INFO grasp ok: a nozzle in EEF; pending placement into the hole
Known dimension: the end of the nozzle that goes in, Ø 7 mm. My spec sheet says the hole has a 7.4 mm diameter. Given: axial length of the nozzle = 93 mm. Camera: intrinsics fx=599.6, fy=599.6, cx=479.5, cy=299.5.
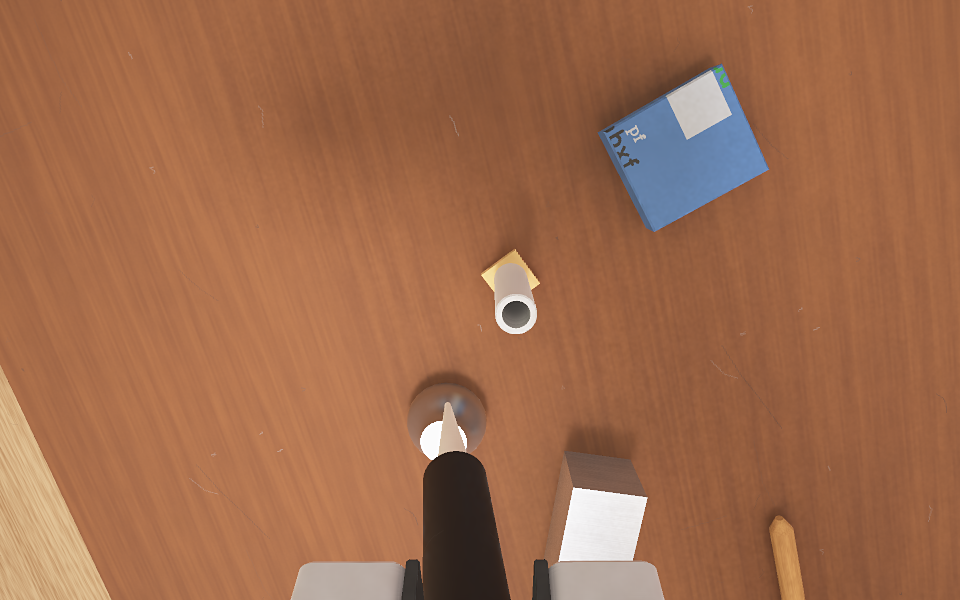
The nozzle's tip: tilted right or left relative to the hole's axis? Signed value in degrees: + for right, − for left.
-6
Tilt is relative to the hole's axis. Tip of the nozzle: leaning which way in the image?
Left
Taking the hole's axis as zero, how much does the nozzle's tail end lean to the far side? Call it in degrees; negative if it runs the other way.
-1
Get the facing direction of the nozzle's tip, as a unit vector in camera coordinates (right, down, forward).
[-0.09, -0.23, 0.97]
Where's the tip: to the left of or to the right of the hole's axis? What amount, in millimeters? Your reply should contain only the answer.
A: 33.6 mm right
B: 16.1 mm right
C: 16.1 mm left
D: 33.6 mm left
C
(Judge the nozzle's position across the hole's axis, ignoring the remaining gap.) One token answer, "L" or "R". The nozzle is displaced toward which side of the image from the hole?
L
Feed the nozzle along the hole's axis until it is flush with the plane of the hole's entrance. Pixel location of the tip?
x=453, y=371
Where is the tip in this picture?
x=447, y=405
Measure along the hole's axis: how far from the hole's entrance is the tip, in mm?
21.5 mm
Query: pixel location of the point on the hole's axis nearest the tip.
x=520, y=340
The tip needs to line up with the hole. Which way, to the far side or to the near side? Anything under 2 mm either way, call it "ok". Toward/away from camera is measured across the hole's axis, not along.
near side
